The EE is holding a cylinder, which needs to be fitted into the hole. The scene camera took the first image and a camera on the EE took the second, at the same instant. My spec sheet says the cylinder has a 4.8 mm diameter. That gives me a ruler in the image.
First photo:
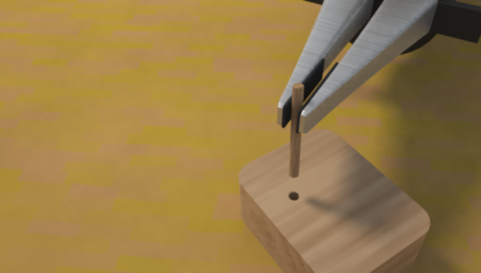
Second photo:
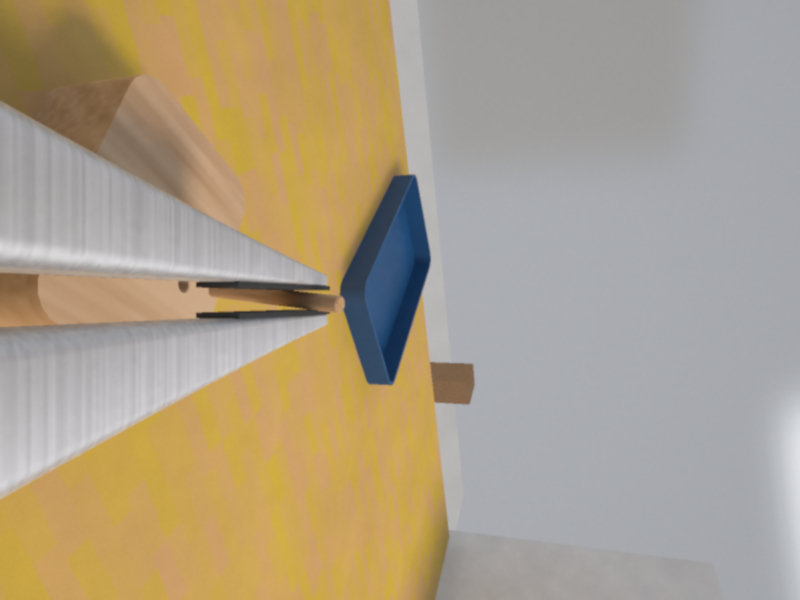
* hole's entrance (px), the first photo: (294, 195)
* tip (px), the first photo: (293, 175)
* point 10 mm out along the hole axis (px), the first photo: (295, 182)
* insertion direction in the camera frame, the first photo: [0.03, 0.71, 0.71]
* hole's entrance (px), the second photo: (184, 284)
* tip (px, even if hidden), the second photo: (213, 289)
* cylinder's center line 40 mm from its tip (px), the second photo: (318, 302)
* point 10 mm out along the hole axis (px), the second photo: (210, 283)
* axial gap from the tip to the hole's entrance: 12 mm
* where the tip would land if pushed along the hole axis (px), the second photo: (179, 289)
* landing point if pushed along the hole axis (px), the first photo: (292, 191)

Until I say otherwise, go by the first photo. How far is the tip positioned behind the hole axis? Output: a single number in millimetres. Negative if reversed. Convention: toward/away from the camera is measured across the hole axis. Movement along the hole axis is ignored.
+3

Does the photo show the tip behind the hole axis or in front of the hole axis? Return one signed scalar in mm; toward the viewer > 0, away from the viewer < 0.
-3

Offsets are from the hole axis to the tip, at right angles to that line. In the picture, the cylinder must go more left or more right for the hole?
More right

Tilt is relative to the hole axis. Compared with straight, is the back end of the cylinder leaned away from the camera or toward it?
Away from the camera

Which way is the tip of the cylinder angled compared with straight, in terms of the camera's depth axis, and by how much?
Toward the camera, 11.4°

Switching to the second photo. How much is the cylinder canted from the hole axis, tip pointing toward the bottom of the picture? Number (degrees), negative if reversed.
-5.1

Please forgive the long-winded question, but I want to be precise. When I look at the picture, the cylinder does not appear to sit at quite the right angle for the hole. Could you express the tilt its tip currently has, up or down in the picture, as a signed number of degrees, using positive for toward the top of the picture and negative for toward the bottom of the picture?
+5.1°
